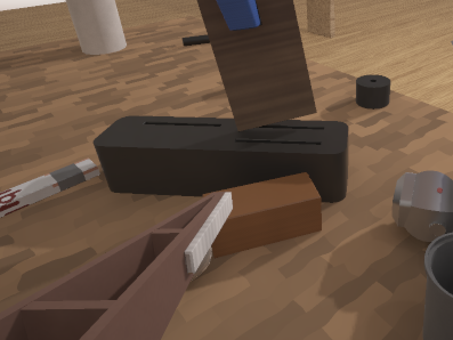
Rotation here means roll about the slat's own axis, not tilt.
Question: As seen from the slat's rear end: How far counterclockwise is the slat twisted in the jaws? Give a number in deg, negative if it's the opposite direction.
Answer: 26
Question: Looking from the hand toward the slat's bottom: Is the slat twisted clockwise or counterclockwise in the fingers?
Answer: counterclockwise
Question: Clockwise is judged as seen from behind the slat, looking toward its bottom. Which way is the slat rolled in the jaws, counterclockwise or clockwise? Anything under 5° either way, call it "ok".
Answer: counterclockwise
